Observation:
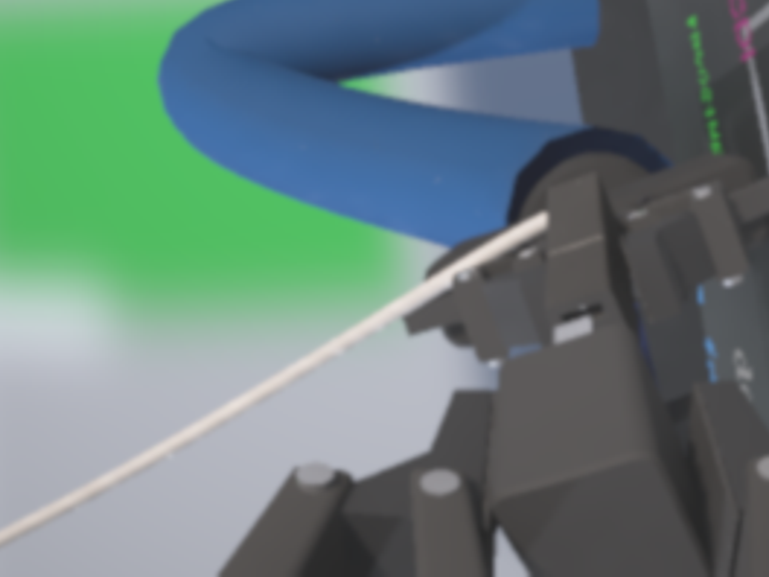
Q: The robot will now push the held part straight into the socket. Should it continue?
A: Not yet. Swing the held part's tail end 5° further from the camera, pivoting on its tip. Move the held part 2 mm to the right and 4 mm further from the camera. Then slide it straight in.

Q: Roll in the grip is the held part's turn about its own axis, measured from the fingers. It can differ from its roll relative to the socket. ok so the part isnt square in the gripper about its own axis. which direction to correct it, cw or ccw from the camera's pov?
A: cw

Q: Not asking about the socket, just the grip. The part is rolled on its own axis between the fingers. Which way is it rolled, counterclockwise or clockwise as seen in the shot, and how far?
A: Counterclockwise, 21°

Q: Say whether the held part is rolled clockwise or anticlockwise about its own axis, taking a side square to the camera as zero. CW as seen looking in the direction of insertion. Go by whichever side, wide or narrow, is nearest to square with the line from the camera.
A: Anticlockwise
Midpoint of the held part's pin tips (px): (586, 352)
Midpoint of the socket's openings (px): (595, 340)
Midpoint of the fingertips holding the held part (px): (595, 431)
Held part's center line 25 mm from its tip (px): (595, 437)
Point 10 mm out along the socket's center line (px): (597, 373)
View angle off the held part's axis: 32°
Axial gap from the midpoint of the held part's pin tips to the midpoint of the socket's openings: 9 mm
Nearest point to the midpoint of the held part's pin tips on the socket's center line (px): (597, 370)
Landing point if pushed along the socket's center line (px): (585, 322)
